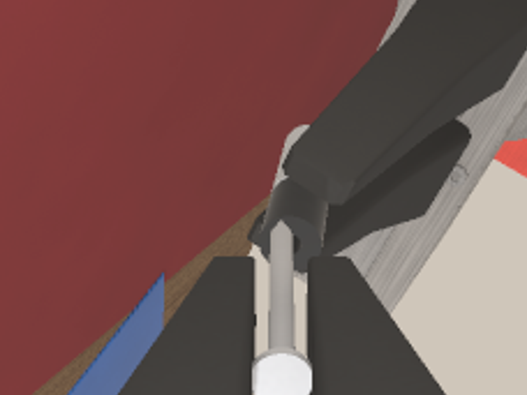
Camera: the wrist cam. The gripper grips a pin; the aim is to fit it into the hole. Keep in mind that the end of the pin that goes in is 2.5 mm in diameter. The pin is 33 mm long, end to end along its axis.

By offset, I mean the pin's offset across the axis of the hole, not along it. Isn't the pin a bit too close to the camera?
Yes
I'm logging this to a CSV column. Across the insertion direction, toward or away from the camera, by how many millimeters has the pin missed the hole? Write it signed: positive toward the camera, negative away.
8.9
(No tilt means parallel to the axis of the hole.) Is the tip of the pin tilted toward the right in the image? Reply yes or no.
no
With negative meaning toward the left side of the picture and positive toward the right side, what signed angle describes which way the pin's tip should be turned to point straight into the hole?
+6°
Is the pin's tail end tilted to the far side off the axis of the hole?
no
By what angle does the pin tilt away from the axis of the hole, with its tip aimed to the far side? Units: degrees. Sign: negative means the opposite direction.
5
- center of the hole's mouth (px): [290, 244]
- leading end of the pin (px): [281, 221]
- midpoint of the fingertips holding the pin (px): [281, 295]
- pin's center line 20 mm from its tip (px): [281, 307]
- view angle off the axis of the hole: 30 degrees
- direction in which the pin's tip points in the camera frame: [0.00, -0.47, 0.88]
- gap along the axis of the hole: 10.8 mm
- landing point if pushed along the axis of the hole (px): [290, 181]
